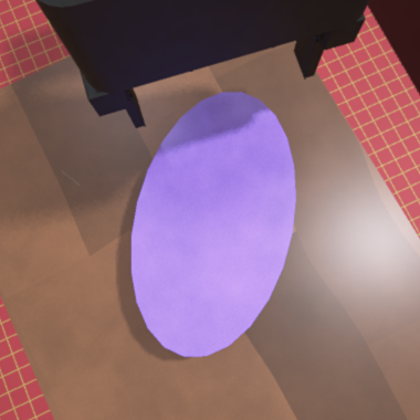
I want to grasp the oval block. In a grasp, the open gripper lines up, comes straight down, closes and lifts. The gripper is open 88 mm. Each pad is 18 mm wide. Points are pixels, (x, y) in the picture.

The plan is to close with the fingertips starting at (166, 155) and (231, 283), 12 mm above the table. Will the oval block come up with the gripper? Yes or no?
No
